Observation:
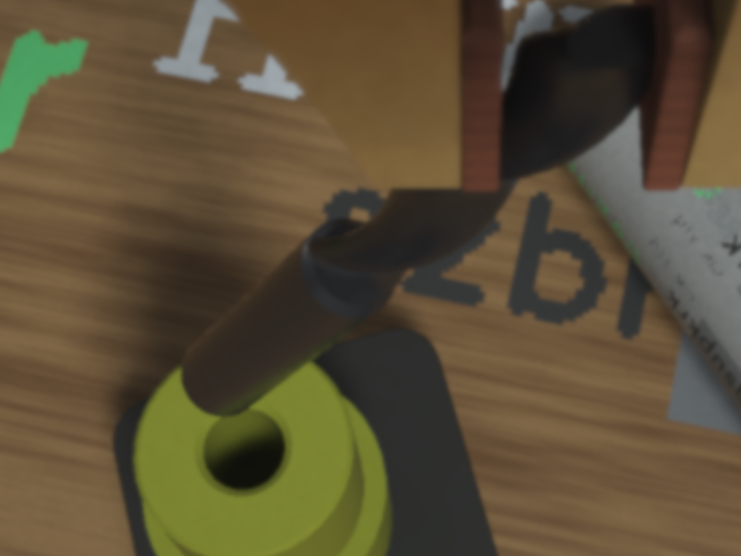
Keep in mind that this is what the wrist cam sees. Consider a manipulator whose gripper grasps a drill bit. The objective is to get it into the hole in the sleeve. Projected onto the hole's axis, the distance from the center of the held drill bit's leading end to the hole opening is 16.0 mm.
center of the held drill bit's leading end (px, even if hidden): (219, 376)
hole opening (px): (243, 447)
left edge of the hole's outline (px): (202, 447)
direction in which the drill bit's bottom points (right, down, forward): [-0.40, 0.39, 0.83]
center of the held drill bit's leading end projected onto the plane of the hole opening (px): (243, 426)
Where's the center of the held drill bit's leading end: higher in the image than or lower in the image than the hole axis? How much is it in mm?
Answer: higher, 1.8 mm
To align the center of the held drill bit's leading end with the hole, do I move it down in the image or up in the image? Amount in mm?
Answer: down, 1.8 mm
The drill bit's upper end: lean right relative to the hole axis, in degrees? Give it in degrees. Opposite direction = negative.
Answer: +24
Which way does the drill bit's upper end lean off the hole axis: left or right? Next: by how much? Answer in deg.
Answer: right, 24°
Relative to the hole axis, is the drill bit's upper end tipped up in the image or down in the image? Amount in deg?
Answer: 0°
